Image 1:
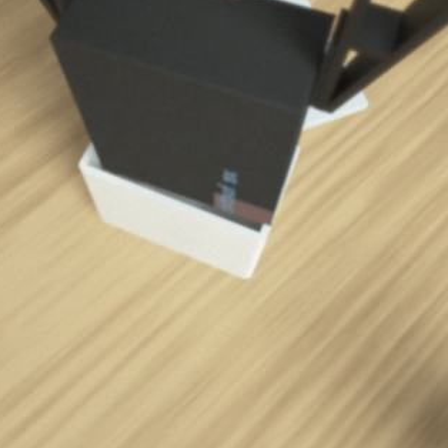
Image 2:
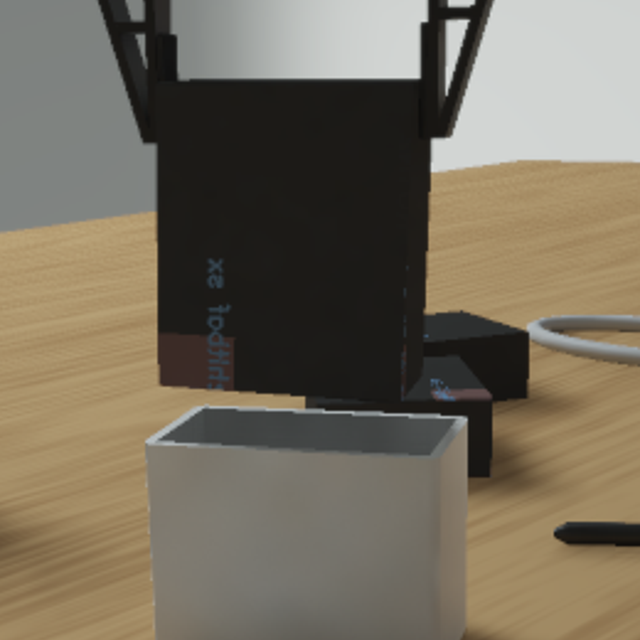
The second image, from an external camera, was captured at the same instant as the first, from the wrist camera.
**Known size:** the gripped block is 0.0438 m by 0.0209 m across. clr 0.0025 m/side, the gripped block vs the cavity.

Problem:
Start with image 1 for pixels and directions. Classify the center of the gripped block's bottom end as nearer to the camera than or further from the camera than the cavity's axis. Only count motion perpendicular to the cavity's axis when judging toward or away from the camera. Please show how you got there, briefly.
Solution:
Image 1: lower end at x=199, y=161, cavity at x=190, y=156
Image 2: lower end at x=291, y=382, cavity at x=307, y=429
Let g be the gap along the axis, d the offset away from image 1's camera, and s the offset to the right in image 1
s ≈ 2.3 mm
In image 1 it looks -1.2 mm out along the axis: 0.43 g + 0.9 d - 0.02 s = -1.2
In image 2 it looks 8.7 mm out along the axis: 0.97 g - 0.25 d - 0.02 s = 8.7
Solving: g = 7.7 mm, d = -5.0 mm
=> Nearer

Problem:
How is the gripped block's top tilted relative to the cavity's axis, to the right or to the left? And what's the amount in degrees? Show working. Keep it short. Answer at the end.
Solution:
Lower end at x=199, y=161
50 mm back along its center line: x=193, y=35
If it were straight, that would be at x=204, y=38
The difference has a component of 11.1 px to the left
At about 5.83 px/mm, that's 11.1 / 5.83 = 1.9 mm
Its top leans asin(1.9 / 50) = 2° that way, so its lower end points to the right
=> 2 degrees left

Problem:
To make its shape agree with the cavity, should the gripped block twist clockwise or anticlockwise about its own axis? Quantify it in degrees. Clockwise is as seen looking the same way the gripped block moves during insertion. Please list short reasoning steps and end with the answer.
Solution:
Across its lower end, its midline runs from x=121, y=135 to x=281, y=188
Matched to the cavity, that would run from x=122, y=133 to x=280, y=190
So it's rolled about 2° anticlockwise
=> 2 degrees clockwise

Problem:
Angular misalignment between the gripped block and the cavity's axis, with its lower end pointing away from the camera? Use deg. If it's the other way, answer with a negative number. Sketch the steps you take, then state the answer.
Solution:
If it were straight, the gripped block would be seen about 25° from end-on
It's seen about 26° from end-on
Its top leans 26 - 25 = 1° further from the camera, so its lower end points nearer to the camera
=> -1

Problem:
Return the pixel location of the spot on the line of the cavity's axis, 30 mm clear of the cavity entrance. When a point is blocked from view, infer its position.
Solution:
x=191, y=97

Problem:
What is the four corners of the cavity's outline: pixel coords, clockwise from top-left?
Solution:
x=128, y=88, x=292, y=148, x=260, y=233, x=86, y=164

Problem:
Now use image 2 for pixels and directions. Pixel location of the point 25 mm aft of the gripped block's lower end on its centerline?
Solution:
x=293, y=244

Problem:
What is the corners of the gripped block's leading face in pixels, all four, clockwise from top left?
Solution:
x=161, y=386, x=196, y=363, x=419, y=378, x=398, y=403

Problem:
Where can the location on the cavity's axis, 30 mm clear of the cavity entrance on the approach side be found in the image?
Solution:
x=304, y=262

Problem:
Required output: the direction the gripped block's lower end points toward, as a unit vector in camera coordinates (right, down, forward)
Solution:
[0.01, 0.96, 0.28]

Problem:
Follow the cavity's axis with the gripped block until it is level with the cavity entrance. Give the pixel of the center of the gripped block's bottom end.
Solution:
x=292, y=423

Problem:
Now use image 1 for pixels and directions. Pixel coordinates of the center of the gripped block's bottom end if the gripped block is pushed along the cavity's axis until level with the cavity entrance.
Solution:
x=198, y=173

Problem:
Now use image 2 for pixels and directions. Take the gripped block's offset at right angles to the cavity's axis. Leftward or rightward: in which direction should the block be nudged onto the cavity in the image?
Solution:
Rightward
